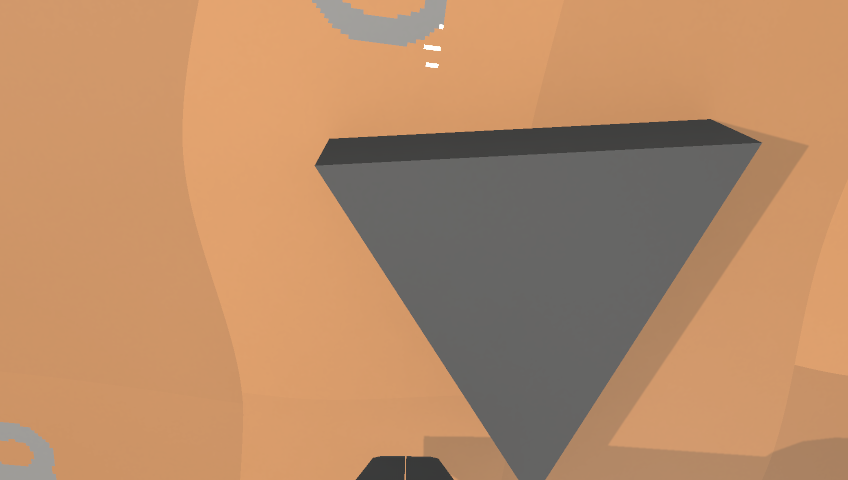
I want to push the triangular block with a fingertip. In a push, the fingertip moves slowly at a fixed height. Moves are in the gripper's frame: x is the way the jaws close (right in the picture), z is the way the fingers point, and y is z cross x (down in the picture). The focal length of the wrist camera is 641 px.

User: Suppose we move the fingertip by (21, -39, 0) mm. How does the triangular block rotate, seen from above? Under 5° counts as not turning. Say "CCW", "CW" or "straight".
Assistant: CCW

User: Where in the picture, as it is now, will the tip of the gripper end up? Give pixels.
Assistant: (558, 246)

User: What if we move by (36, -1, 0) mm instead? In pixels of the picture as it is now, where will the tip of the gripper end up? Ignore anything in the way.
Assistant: (623, 463)
